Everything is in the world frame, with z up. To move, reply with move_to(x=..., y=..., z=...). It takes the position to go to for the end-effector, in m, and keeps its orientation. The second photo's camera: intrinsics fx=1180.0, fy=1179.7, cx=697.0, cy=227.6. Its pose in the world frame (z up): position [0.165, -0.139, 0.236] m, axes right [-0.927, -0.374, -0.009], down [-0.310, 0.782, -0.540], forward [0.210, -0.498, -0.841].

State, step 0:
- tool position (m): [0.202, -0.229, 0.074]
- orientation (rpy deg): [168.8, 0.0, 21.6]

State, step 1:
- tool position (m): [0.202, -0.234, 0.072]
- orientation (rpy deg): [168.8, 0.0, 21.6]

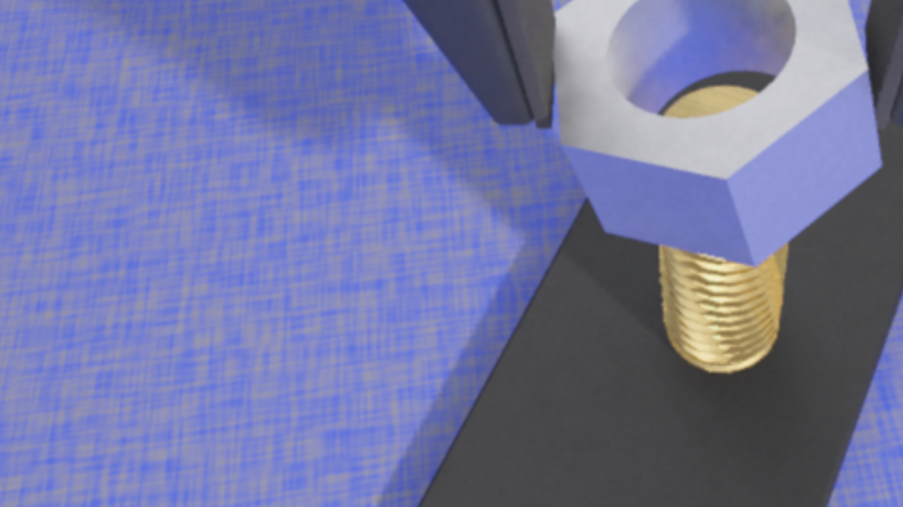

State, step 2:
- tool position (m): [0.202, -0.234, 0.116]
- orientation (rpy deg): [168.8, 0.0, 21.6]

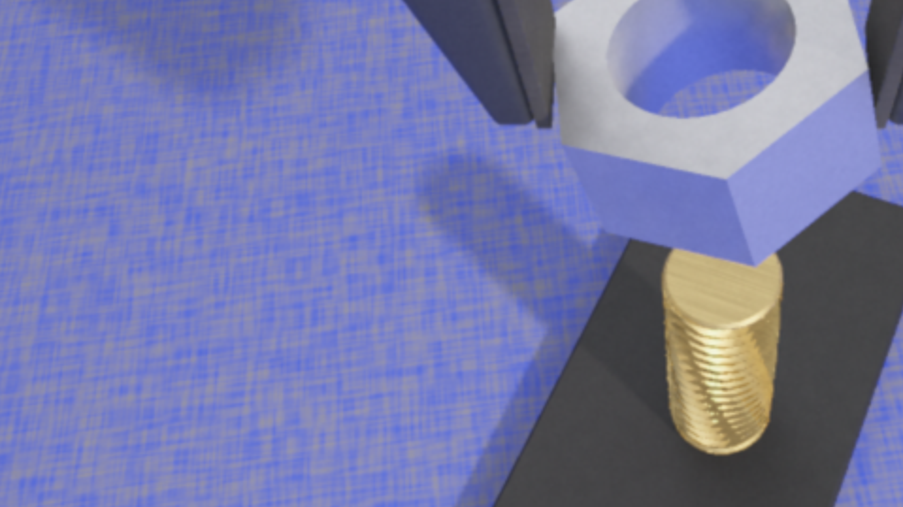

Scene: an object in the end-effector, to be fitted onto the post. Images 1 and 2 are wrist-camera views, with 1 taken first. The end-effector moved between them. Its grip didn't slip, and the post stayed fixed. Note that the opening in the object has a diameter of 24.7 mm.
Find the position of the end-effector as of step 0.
[0.202, -0.229, 0.074]
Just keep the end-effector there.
move_to(x=0.202, y=-0.234, z=0.116)
